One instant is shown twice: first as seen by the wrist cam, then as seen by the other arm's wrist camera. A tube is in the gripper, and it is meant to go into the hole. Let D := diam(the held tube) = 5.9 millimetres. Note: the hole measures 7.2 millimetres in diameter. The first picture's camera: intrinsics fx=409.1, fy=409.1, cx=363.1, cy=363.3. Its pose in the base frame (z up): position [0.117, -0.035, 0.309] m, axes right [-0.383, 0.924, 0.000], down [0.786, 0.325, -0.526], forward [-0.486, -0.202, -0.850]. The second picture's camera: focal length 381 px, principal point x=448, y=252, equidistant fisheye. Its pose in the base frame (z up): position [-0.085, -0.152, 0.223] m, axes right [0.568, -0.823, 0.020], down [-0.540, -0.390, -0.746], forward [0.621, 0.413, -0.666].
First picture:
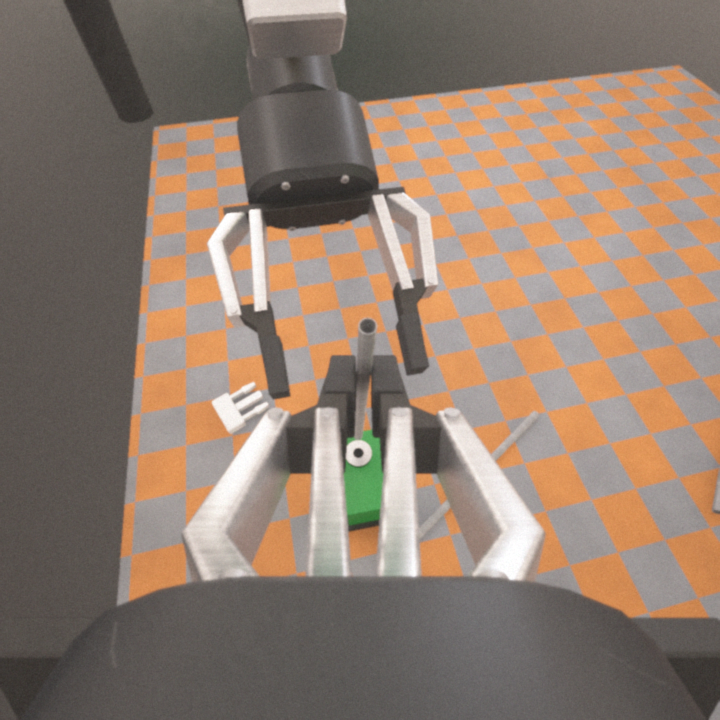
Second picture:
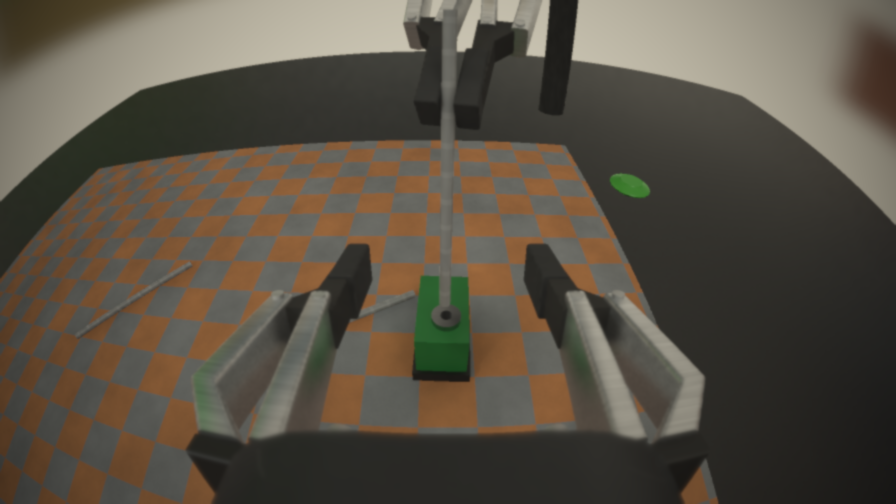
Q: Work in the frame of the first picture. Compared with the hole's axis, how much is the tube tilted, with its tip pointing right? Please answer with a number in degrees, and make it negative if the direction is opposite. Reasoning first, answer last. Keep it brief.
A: Tip at x=358, y=435
50 mm back along its center line: x=359, y=413
If it were straight, that would be at x=356, y=399
The difference has a component of 2.6 px right
At about 1.89 px/mm, that's 2.6 / 1.89 = 1.4 mm
Its top leans asin(1.4 / 50) = 2° that way, so its tip points left
Answer: -2

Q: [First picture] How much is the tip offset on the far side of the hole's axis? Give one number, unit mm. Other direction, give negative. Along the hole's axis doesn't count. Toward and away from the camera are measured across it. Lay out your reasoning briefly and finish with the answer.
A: The first picture: tip at x=358, y=435, hole at x=358, y=452
The second picture: tip at x=444, y=303, hole at x=446, y=315
Let g be the gap along the axis, d the offset away from the first picture's camera, and s the offset to the right in the first picture
s ≈ 0.1 mm
In the first picture it looks 11.0 mm out along the axis: 0.33 g + 0.94 d = 11.0
In the second picture it looks 6.3 mm out along the axis: 0.63 g - 0.77 d + 0.12 s = 6.3
Solving: g = 17.0 mm, d = 5.7 mm
Answer: 5.7

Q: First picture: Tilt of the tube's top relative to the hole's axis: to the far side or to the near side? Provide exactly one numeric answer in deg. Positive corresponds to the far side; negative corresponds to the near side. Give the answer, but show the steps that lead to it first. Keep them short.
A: Tip at x=358, y=435
50 mm back along its center line: x=359, y=413
If it were straight, that would be at x=356, y=399
The difference has a component of 13.0 px to the near side
At about 1.71 px/mm, that's 13.0 / 1.71 = 7.6 mm
Its top leans asin(7.6 / 50) = 9° that way, so its tip points to the far side
Answer: -9
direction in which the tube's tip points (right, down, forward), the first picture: [-0.03, 0.39, 0.92]
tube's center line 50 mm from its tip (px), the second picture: x=446, y=223
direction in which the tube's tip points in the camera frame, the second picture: [-0.02, 0.84, 0.54]
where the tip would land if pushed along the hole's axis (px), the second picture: x=444, y=322
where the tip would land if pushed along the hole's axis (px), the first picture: x=358, y=444
